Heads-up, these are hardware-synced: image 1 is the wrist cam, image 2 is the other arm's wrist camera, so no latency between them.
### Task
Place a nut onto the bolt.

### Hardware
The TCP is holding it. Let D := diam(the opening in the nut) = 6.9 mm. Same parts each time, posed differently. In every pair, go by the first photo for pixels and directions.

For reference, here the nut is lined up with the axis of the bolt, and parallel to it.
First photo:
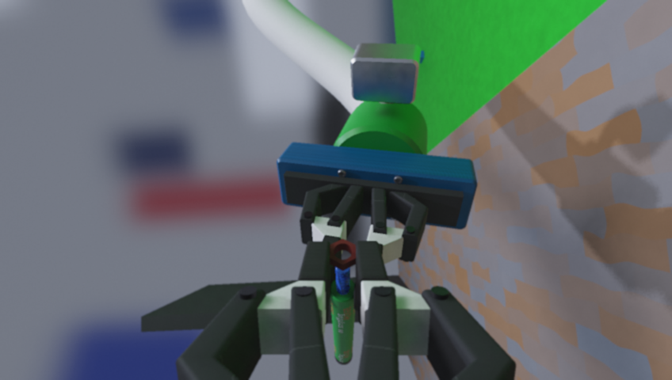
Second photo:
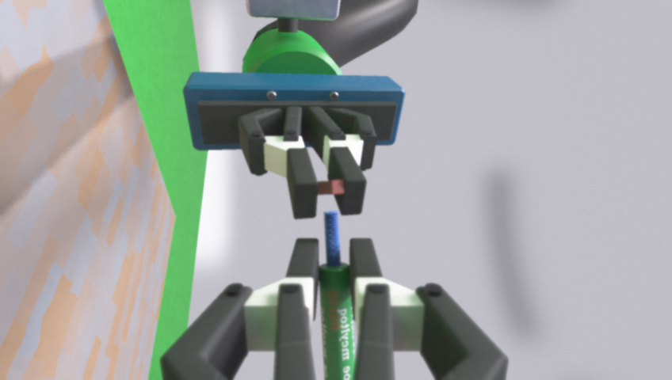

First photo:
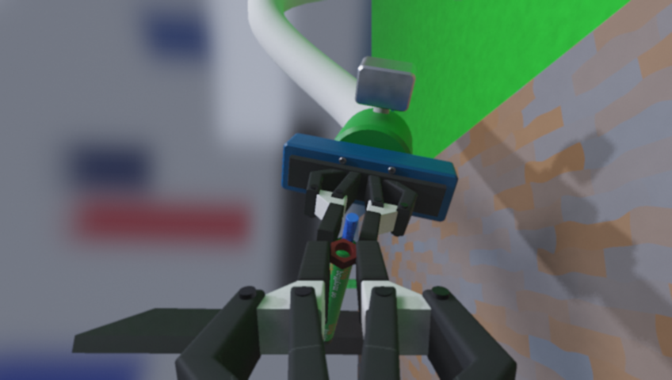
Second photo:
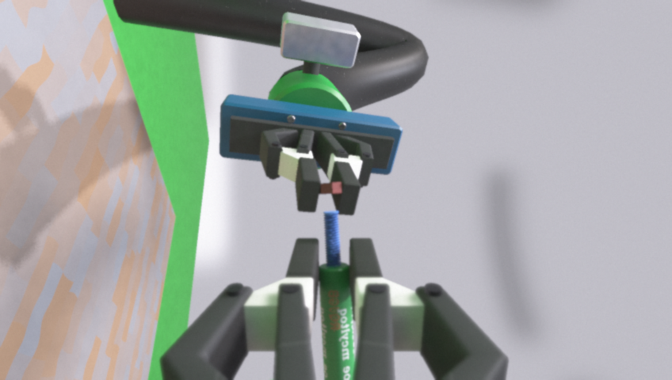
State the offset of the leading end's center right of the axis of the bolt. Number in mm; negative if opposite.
0
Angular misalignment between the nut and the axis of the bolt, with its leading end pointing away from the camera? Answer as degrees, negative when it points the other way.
1.6
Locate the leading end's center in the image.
[341, 257]
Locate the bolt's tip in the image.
[352, 217]
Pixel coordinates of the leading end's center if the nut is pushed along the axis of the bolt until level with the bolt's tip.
[339, 266]
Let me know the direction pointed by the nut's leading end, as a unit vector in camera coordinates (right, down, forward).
[-0.13, 0.73, 0.67]

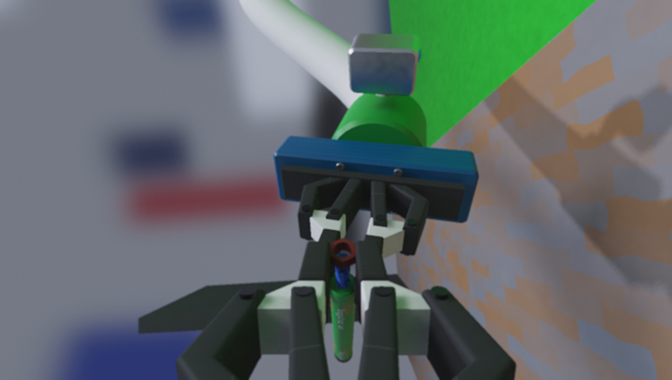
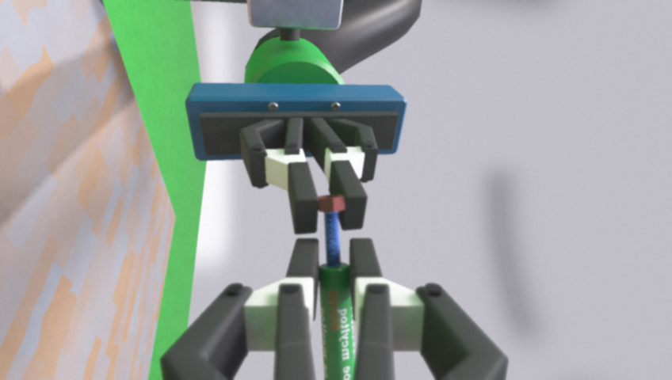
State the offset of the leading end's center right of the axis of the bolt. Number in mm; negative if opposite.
0
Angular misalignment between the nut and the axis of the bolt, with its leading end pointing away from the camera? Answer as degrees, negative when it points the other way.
-5.7
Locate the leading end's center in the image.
[342, 257]
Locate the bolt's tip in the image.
[342, 259]
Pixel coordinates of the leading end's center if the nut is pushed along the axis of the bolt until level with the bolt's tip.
[342, 258]
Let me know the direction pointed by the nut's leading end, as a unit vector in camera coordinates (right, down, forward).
[0.01, 0.74, 0.67]

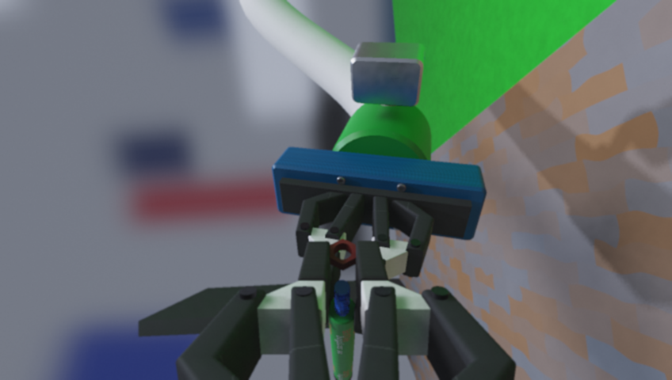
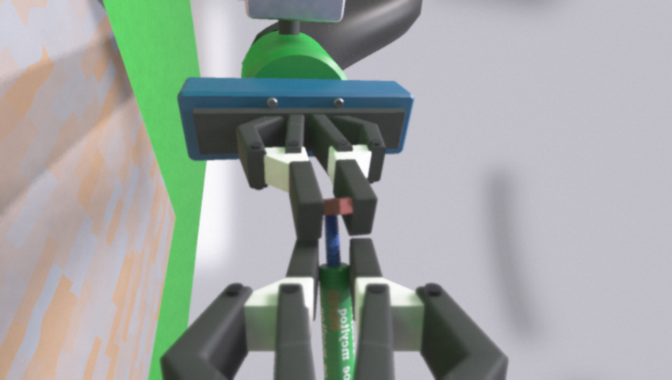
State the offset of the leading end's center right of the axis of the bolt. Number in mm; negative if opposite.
0
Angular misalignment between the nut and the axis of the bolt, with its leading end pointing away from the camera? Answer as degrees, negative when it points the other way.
-0.6
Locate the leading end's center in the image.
[342, 258]
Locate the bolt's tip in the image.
[341, 287]
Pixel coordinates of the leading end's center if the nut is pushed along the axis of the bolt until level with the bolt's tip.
[342, 258]
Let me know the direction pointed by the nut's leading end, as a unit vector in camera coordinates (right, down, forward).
[0.02, 0.68, 0.73]

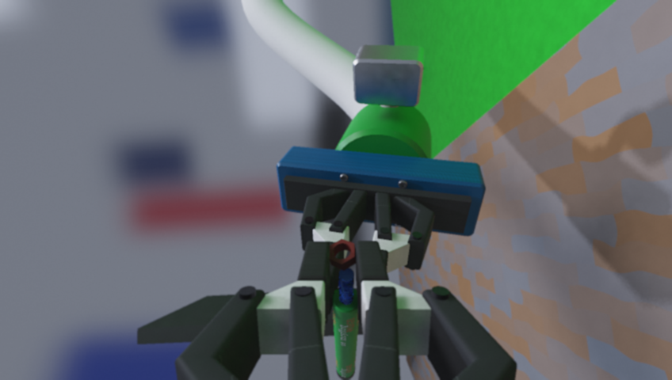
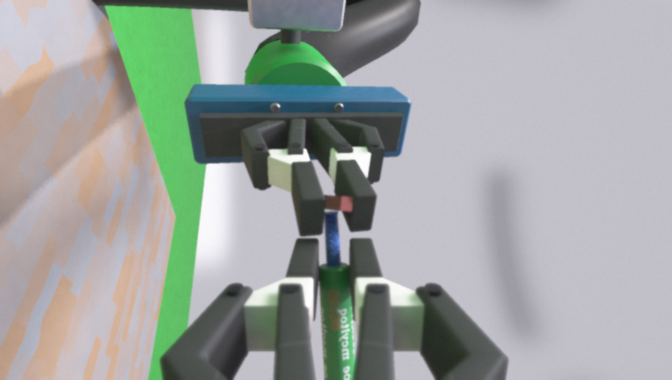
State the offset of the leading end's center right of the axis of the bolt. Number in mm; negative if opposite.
-1
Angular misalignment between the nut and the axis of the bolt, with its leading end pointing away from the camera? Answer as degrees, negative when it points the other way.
0.7
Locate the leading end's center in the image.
[343, 258]
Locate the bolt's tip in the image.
[346, 273]
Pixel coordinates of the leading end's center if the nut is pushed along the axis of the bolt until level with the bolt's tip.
[343, 259]
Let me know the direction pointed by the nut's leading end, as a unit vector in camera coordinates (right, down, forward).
[0.18, 0.68, 0.71]
